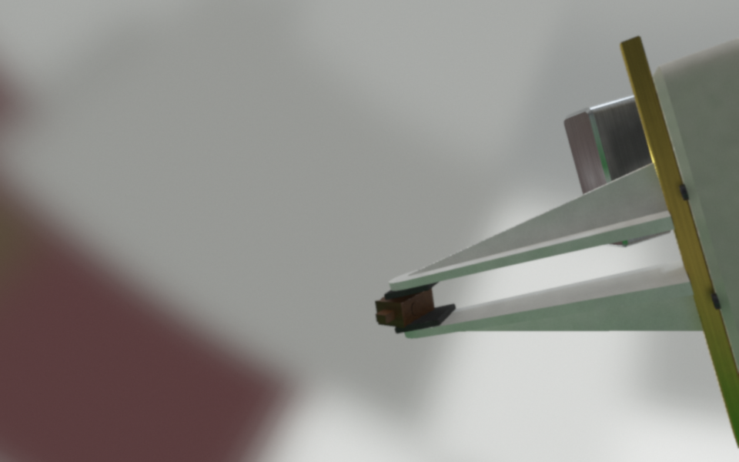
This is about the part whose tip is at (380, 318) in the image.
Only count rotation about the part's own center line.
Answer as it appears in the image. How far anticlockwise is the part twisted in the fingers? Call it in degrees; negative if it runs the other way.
-11.6
